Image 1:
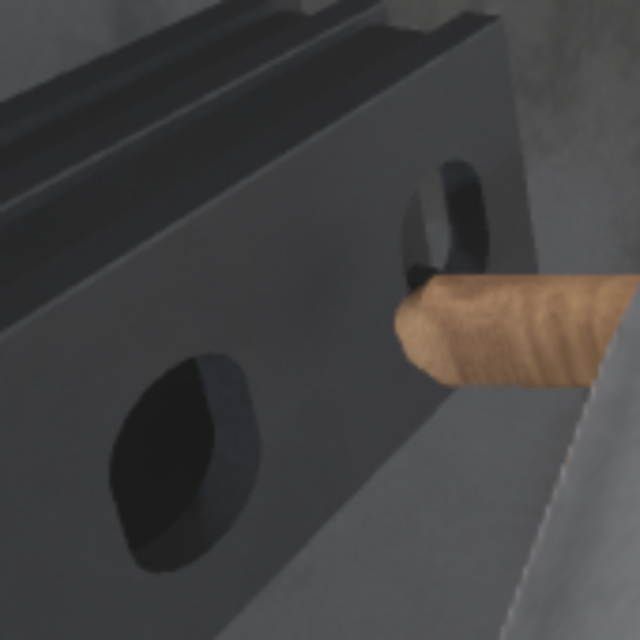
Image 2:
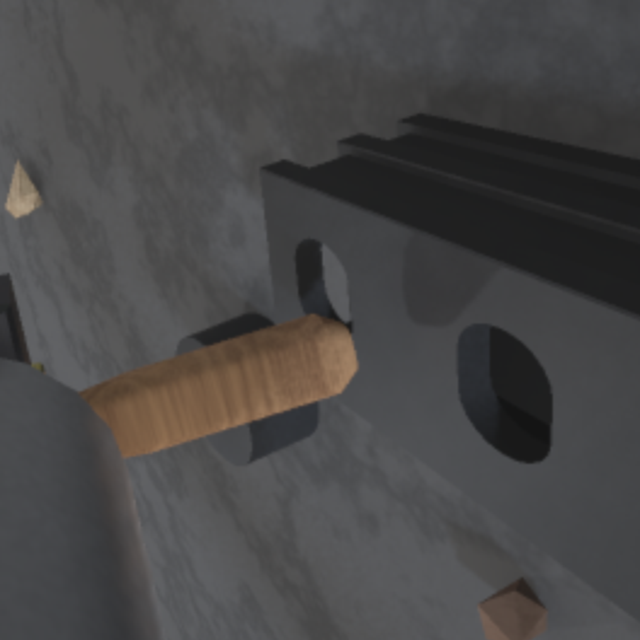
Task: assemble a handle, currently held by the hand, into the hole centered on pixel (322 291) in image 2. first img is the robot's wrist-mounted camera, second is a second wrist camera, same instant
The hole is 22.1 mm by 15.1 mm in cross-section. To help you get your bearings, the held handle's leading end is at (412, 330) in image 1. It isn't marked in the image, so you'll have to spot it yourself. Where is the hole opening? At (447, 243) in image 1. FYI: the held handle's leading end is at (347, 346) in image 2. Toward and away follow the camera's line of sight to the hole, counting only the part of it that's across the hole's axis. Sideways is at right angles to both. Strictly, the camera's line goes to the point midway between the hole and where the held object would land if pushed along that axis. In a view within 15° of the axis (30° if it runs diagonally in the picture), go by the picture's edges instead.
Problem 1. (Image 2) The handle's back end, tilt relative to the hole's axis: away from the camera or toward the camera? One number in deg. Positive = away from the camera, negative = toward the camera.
12

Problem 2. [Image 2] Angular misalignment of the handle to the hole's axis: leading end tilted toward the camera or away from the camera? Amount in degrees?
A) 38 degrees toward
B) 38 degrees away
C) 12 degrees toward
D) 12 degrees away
C

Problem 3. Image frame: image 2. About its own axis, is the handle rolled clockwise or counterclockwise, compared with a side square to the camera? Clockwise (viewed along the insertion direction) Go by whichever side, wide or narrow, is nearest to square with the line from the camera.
clockwise

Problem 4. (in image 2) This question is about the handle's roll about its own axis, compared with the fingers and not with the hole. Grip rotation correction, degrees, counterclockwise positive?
-11°

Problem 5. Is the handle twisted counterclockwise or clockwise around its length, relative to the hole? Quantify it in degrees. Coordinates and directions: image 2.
counterclockwise, 11 degrees

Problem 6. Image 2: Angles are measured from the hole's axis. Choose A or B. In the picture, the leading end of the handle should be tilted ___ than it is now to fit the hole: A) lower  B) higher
B

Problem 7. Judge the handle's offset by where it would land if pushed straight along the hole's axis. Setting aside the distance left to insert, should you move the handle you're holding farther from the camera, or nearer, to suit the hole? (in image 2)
Farther

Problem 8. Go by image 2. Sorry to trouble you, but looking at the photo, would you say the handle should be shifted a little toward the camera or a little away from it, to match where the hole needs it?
away

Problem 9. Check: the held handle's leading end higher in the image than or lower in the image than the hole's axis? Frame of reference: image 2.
lower

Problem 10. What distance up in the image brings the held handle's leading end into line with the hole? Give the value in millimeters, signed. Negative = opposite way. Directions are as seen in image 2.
10.3
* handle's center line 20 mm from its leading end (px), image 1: (579, 330)
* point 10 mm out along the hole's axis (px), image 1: (513, 256)
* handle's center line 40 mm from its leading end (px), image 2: (125, 416)
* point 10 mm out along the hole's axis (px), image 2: (278, 309)
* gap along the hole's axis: 8.0 mm
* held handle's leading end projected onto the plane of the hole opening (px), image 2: (385, 330)
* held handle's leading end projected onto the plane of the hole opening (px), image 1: (355, 316)
